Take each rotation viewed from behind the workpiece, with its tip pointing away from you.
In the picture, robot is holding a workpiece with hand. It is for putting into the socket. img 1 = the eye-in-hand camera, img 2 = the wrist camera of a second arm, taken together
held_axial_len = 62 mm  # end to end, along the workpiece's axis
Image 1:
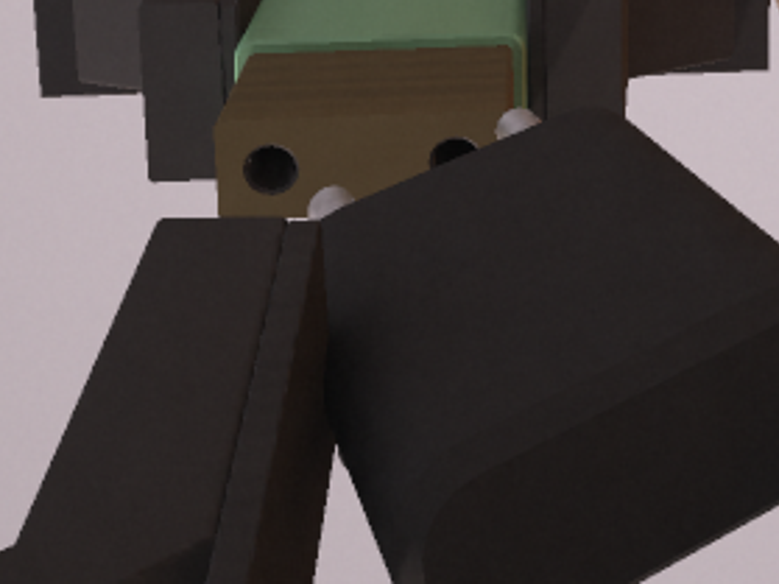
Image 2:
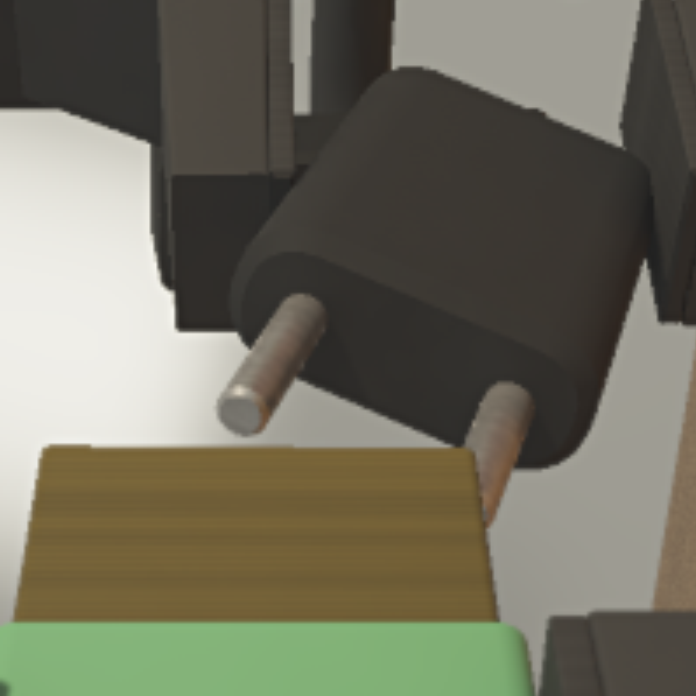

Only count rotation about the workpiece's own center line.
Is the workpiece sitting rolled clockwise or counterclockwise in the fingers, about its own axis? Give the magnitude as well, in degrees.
17° counterclockwise

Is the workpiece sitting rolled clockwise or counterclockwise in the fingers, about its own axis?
Counterclockwise
